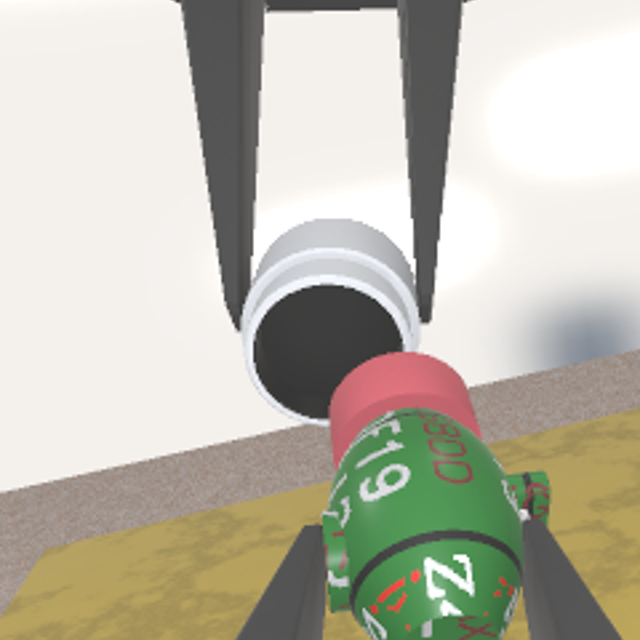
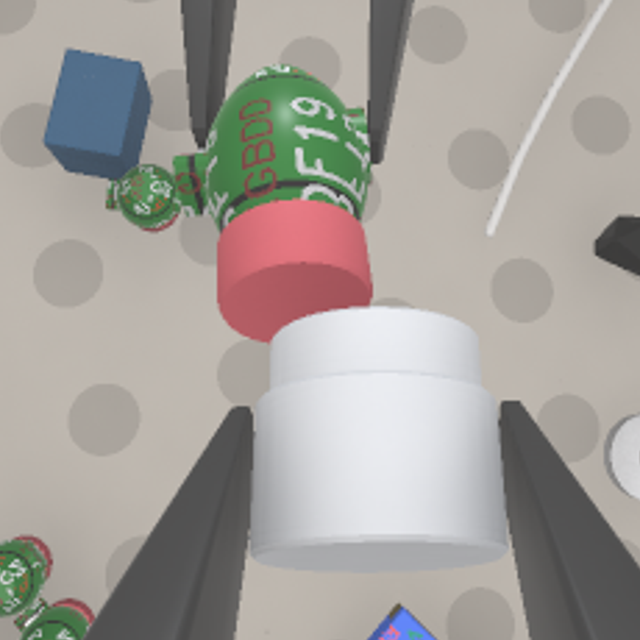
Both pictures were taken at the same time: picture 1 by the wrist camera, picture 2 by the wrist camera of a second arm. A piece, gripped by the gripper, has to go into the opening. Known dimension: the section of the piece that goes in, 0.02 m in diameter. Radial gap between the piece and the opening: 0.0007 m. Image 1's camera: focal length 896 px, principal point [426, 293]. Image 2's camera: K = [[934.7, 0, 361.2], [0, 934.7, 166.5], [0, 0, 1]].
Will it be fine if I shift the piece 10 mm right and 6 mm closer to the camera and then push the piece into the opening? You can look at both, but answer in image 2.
No. Tilt the piece's tail end 5° right and 12° closer to the camera, pivoting on its tip. Then make that move, and push it straight in.
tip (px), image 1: [398, 405]
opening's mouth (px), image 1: [328, 354]
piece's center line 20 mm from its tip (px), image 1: [420, 510]
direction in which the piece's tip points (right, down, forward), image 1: [-0.16, -0.55, 0.82]
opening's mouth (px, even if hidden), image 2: [374, 342]
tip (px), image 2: [296, 305]
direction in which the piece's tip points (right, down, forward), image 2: [0.11, 0.75, -0.65]
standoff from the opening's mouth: 7 mm
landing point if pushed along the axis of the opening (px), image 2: [295, 357]
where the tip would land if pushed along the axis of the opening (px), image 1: [397, 382]
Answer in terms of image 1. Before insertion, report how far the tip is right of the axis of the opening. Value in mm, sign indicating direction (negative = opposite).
10
